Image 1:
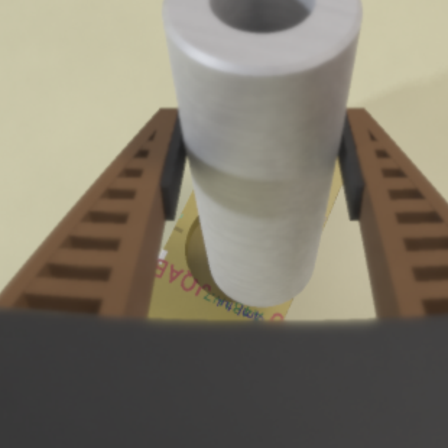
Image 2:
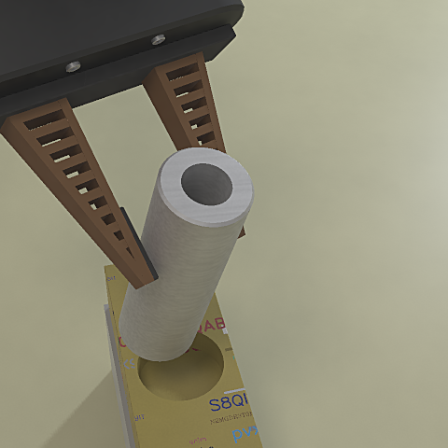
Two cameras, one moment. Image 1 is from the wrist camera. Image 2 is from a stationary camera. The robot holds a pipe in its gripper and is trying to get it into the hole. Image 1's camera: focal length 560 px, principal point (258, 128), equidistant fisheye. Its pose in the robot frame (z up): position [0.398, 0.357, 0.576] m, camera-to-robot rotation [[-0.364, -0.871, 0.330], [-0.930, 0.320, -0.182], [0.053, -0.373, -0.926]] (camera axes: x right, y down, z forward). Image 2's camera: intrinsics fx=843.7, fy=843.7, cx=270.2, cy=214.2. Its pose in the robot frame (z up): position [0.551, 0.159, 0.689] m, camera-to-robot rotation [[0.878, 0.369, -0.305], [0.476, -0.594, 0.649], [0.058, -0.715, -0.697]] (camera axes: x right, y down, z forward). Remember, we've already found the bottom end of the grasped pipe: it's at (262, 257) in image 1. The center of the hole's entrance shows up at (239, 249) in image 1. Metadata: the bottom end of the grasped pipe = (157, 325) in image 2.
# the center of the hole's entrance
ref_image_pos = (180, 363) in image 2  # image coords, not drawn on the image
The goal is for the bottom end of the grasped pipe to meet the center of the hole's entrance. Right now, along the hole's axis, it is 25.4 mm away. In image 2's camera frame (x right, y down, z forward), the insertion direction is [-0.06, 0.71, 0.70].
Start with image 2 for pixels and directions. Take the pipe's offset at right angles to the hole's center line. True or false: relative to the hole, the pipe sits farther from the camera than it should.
True

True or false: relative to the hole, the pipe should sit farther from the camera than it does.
False

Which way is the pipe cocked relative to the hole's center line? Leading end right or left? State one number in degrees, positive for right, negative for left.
-11

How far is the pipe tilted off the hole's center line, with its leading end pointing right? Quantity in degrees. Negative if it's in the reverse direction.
-11

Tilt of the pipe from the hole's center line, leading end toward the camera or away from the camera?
Away

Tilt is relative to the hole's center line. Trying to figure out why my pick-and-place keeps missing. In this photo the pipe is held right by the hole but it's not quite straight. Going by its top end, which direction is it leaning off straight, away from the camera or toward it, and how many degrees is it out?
Toward the camera, 11°

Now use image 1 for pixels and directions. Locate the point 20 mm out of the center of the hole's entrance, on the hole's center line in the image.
(240, 238)

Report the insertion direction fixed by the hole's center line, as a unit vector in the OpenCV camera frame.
[-0.05, 0.37, 0.93]

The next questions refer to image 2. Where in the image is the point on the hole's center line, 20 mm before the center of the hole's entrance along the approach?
(180, 336)

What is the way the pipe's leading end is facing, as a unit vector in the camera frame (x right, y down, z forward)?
[-0.27, 0.57, 0.78]

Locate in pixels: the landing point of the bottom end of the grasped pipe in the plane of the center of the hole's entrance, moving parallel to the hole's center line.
(159, 361)

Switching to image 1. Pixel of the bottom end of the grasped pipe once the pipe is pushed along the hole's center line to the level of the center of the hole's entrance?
(257, 268)

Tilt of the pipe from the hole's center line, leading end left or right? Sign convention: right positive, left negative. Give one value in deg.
3

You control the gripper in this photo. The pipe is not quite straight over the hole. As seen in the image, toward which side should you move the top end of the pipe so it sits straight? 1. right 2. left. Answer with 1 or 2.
1
